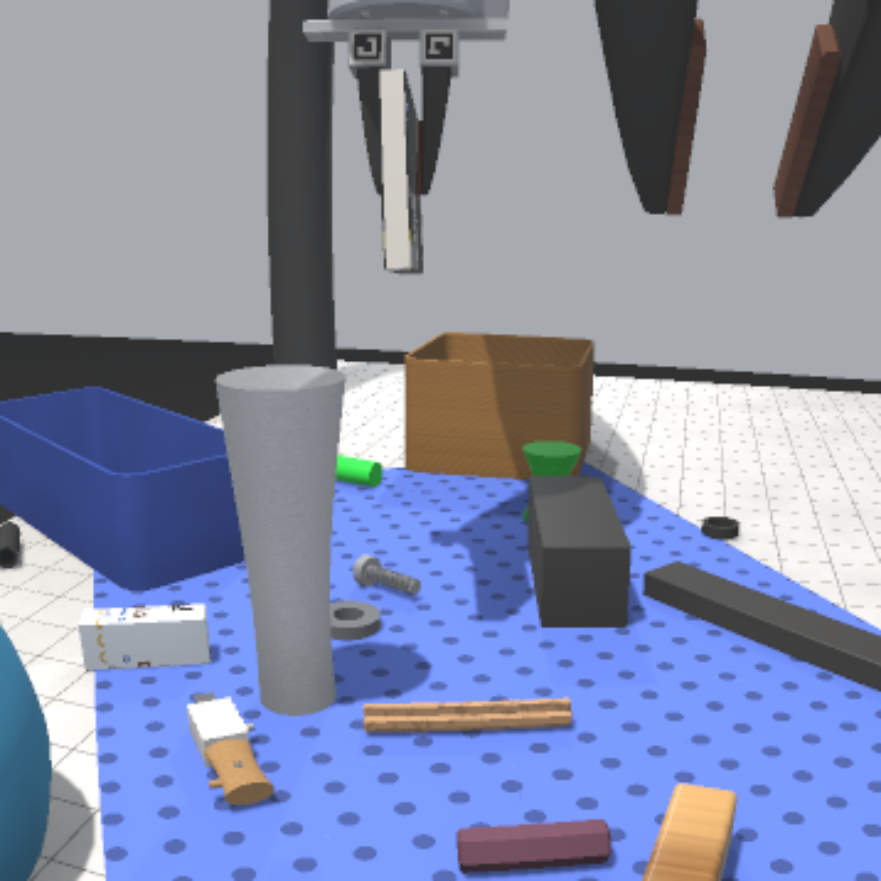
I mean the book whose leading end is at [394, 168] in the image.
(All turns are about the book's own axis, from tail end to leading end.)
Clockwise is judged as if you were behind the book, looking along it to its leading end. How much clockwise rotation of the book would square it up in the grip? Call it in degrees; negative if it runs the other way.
-2

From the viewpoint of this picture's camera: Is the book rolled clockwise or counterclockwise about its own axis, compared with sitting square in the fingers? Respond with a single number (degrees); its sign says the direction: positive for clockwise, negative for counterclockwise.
-2

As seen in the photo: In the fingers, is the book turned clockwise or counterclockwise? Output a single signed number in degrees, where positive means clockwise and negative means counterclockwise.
-2

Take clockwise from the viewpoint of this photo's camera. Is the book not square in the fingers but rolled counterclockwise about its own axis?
Yes
